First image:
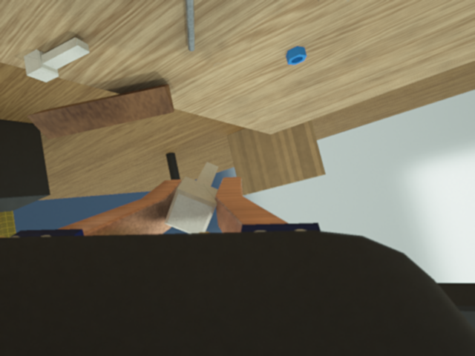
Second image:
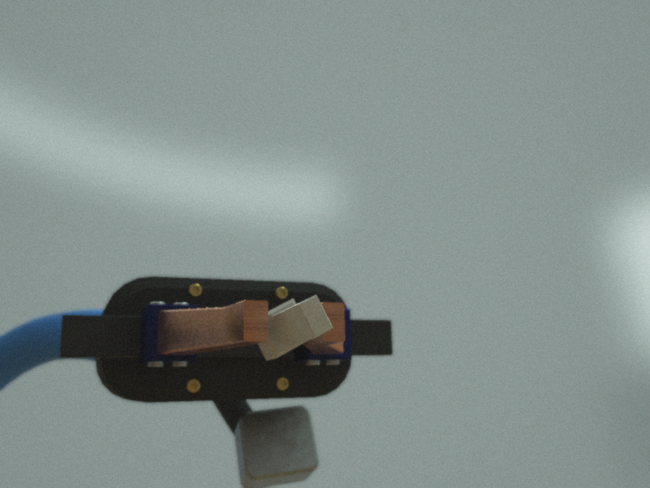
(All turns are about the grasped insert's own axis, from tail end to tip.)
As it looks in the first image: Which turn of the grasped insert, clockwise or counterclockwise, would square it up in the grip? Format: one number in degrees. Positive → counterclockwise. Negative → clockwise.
27
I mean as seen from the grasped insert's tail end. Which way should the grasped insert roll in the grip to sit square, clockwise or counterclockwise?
counterclockwise
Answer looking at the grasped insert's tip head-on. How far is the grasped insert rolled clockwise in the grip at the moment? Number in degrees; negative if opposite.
-27
